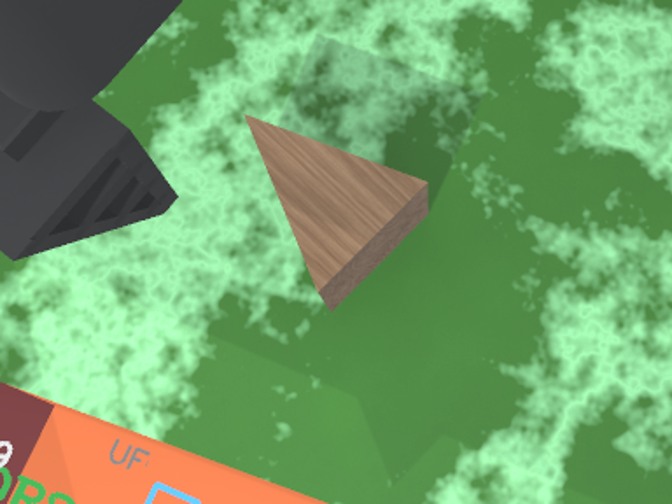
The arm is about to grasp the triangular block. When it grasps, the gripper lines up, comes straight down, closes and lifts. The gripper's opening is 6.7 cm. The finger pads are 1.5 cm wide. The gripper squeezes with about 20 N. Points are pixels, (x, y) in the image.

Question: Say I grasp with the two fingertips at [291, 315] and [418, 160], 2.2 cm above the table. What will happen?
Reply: It's held firmly, and lifts cleanly.
